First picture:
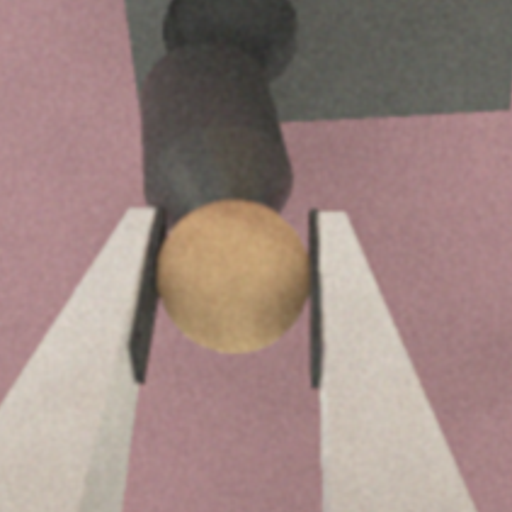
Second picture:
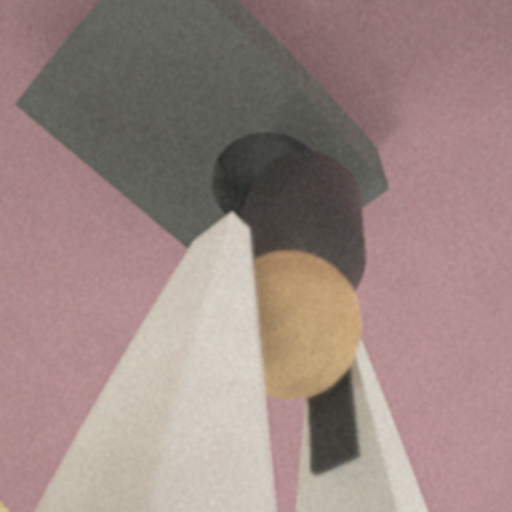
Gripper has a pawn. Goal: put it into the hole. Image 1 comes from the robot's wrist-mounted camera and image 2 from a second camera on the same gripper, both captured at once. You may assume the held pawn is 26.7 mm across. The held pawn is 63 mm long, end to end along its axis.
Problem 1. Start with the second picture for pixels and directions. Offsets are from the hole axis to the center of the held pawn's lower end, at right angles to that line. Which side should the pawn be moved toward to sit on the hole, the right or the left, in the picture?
left
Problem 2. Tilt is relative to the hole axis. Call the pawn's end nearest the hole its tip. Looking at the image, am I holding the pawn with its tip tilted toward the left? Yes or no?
No
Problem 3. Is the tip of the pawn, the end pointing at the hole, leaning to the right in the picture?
Yes
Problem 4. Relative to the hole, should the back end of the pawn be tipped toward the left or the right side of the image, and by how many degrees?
Toward the right side, 5 degrees
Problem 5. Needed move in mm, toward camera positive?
-2 mm
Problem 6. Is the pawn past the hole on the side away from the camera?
No
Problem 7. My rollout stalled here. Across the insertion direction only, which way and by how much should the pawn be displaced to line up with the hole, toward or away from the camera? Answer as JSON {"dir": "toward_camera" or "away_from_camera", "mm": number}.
{"dir": "away_from_camera", "mm": 2}
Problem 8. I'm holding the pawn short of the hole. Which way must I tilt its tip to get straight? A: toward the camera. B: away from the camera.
A
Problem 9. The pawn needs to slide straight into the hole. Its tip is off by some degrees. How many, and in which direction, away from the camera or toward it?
7 degrees, away from the camera.
